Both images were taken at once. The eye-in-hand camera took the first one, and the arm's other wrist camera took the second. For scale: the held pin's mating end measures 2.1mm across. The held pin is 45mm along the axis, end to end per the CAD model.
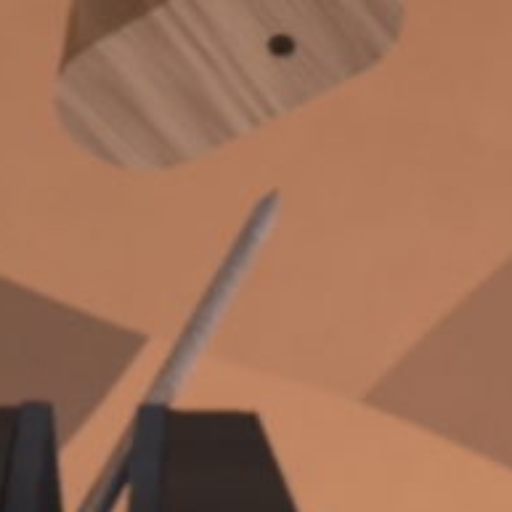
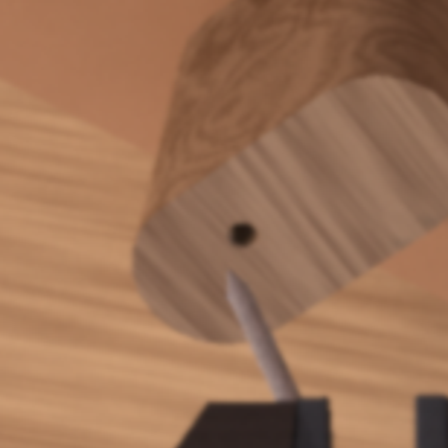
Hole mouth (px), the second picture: (243, 236)

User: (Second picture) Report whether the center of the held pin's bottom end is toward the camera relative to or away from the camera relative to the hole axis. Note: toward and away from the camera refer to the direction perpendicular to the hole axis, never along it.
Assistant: Toward

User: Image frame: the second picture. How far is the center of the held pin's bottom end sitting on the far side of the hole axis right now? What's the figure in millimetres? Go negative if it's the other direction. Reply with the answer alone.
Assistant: -5.1
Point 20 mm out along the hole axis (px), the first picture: (283, 188)
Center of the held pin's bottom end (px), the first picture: (277, 189)
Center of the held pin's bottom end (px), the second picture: (229, 270)
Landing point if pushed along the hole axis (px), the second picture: (241, 189)
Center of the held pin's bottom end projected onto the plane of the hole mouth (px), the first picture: (275, 88)
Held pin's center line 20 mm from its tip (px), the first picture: (196, 331)
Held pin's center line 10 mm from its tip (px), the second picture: (260, 337)

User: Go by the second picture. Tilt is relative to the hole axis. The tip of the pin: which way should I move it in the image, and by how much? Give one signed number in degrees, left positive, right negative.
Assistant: -20.4°

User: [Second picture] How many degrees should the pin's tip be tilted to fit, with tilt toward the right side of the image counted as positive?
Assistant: 20.4°
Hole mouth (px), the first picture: (280, 47)
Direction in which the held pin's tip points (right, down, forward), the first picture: [0.37, -0.53, 0.76]

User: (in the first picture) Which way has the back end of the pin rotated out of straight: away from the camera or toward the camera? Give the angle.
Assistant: Toward the camera, 6.2°

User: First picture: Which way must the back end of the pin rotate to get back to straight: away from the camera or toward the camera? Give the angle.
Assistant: Away from the camera, 6.2°

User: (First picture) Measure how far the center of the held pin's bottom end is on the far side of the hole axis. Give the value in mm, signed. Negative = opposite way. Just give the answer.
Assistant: +5.1

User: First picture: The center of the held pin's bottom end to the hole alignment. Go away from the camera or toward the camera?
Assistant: Toward
